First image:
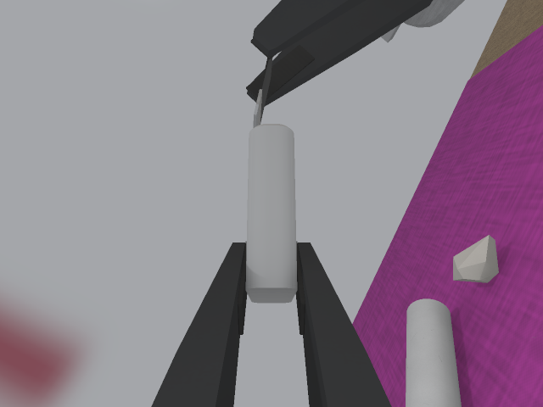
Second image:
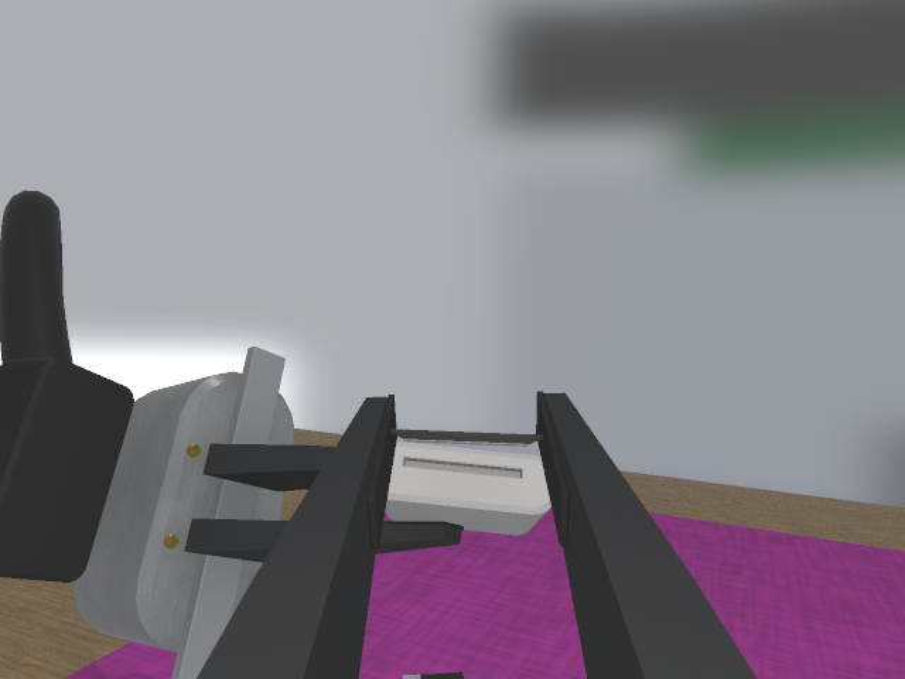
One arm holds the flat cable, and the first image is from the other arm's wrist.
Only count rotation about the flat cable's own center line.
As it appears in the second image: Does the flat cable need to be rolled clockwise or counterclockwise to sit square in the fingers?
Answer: Counterclockwise
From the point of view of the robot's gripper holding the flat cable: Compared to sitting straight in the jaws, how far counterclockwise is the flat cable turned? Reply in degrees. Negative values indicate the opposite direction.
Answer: -3
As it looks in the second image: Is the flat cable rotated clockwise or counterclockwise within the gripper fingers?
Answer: Clockwise
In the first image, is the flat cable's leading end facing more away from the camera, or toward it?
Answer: Toward
